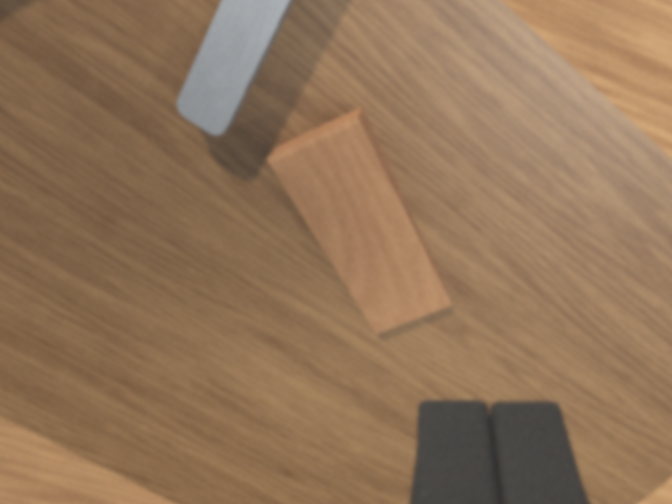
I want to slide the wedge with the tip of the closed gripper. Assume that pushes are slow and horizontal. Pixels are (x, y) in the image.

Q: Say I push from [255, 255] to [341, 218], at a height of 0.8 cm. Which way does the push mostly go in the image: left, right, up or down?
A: right

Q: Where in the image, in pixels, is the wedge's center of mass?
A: [356, 210]

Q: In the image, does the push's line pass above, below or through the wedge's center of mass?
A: Through it

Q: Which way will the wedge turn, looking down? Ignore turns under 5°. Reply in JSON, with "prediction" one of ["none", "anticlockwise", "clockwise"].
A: {"prediction": "none"}
